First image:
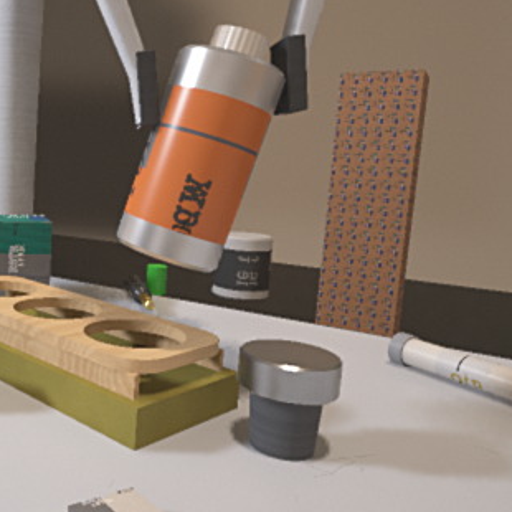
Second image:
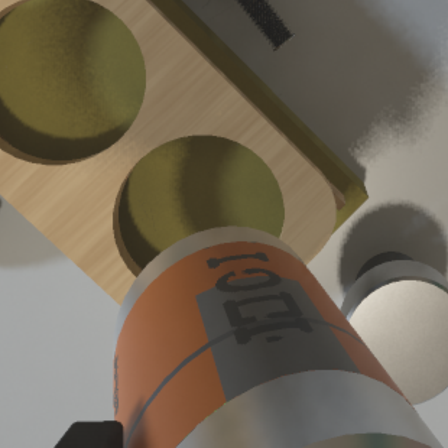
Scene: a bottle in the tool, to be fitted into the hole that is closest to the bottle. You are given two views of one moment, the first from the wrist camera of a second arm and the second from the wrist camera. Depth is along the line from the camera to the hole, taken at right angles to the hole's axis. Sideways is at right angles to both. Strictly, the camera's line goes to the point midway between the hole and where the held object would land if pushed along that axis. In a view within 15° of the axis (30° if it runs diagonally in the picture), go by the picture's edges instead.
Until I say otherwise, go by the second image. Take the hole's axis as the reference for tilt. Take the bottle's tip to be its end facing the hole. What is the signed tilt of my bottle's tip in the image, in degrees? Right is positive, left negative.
-15°
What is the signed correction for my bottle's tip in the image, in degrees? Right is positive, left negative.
15°
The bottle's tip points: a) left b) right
a
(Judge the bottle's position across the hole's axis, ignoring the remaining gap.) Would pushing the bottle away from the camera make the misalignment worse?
Yes
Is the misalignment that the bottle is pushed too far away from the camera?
Yes
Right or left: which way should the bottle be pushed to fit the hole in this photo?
It should be pushed to the left.
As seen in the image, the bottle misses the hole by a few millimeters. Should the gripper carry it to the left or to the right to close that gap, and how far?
To the left, 15 mm
